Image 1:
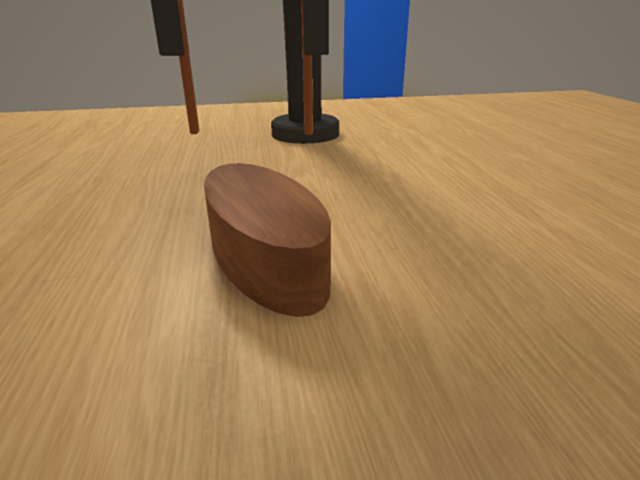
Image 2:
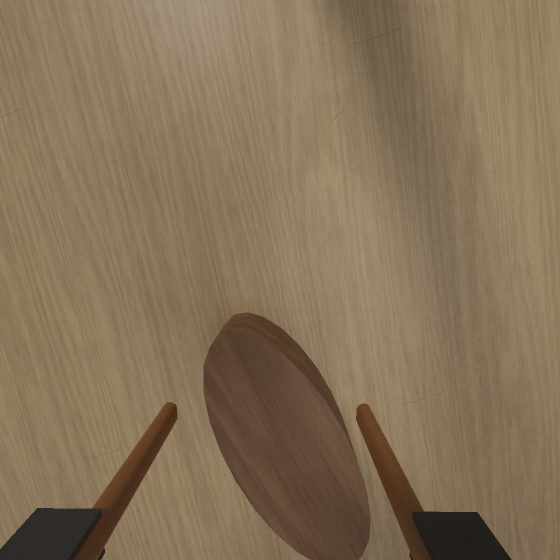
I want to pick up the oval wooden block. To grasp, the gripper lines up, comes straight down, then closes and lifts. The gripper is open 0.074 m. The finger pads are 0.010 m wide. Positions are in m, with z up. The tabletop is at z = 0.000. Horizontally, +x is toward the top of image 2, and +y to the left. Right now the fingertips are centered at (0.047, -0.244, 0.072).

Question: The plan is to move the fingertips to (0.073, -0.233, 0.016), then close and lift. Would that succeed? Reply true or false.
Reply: false
